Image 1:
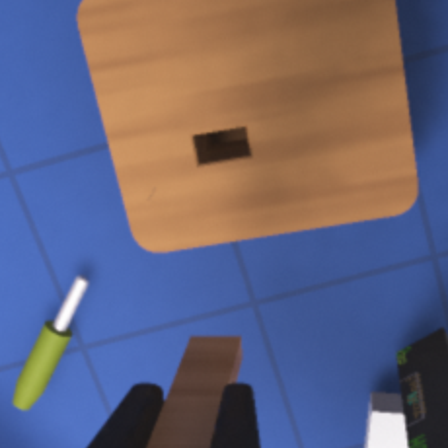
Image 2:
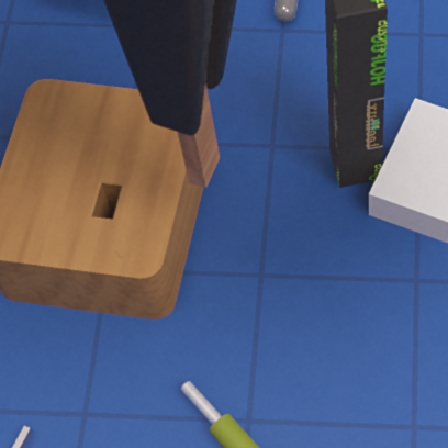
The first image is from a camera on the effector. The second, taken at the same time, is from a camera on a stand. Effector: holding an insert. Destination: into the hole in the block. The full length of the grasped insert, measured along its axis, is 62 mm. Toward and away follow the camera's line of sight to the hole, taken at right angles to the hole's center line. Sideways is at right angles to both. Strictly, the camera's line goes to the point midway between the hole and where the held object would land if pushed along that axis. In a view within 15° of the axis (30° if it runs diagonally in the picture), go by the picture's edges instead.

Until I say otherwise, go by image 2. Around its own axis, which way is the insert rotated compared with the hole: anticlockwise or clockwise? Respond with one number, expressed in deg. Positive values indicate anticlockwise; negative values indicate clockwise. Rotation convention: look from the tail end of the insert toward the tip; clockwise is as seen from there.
-9

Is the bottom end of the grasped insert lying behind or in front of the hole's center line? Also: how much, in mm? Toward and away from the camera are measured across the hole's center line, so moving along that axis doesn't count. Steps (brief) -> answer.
Image 2: tip at (204, 170), hole at (106, 200)
Image 1: tip at (216, 347), hole at (221, 146)
Let g be the gap along the axis, d the offset away from image 2's camera, and s the offset to the right in image 2
s ≈ 31.8 mm
In image 2 it looks -0.4 mm out along the axis: 0.55 g + 0.83 d - 0.06 s = -0.4
In image 1 it looks 37.9 mm out along the axis: 0.22 g - 0.91 d + 0.36 s = 37.9
Solving: g = 34.1 mm, d = -20.8 mm
Answer: 20.8 mm in front
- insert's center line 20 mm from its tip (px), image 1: (205, 382)
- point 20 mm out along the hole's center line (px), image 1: (211, 163)
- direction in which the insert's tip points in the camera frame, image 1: [0.01, -0.42, 0.91]
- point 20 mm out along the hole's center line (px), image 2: (95, 166)
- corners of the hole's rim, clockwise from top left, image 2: (101, 182), (121, 184), (112, 218), (91, 215)
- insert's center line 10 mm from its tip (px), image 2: (200, 151)
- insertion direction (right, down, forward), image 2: [0.01, 0.48, 0.88]
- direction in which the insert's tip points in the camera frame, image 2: [0.02, 0.48, 0.88]
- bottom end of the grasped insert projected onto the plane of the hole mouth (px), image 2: (216, 228)
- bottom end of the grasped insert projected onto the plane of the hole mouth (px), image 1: (232, 296)

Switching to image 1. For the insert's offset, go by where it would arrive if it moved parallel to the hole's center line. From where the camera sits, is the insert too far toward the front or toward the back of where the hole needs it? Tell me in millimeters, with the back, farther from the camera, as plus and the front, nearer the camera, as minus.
+34.2 mm

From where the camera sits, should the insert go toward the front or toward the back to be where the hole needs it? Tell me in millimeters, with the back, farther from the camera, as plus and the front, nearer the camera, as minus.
-34.2 mm
